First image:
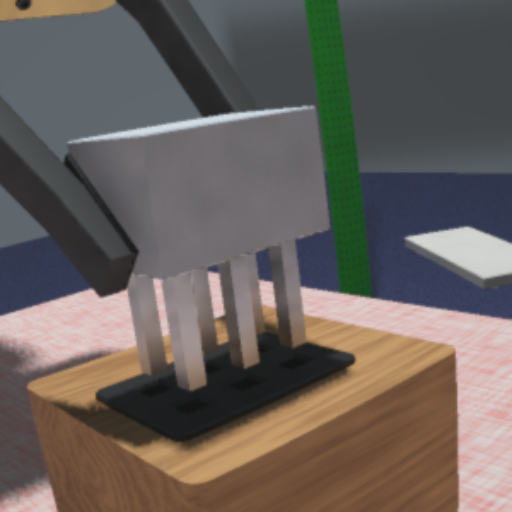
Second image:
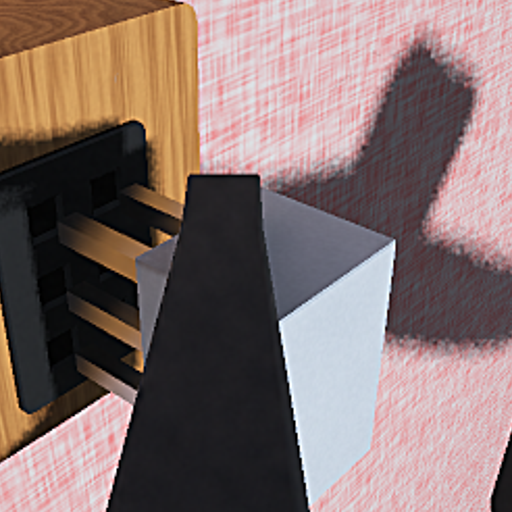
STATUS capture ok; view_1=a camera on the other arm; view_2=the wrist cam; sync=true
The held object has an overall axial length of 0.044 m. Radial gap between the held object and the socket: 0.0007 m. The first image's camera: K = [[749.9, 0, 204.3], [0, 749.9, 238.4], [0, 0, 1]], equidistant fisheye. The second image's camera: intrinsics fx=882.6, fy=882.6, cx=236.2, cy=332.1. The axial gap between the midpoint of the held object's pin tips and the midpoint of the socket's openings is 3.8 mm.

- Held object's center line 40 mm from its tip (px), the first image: x=194, y=144
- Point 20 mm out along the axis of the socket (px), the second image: x=174, y=320
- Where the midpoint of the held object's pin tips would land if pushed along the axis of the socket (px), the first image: x=227, y=375
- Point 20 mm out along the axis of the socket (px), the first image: x=210, y=273
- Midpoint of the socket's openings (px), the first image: x=225, y=374
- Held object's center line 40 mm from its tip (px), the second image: x=307, y=386
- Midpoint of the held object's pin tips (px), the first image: x=225, y=357

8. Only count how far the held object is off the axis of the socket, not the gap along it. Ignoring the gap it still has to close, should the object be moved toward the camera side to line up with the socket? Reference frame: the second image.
Yes

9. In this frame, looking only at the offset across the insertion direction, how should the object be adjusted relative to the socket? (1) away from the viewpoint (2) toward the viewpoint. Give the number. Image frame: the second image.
2
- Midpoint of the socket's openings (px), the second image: x=85, y=272

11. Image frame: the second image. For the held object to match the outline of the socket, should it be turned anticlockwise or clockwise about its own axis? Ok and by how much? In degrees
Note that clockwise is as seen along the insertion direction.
Clockwise, 1°
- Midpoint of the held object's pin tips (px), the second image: x=105, y=279
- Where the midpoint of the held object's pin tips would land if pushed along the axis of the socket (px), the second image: x=89, y=270

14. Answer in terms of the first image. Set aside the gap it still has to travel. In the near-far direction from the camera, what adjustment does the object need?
Move it farther from the camera.

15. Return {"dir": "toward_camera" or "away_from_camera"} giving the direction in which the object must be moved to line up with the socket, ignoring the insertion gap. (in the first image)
{"dir": "away_from_camera"}
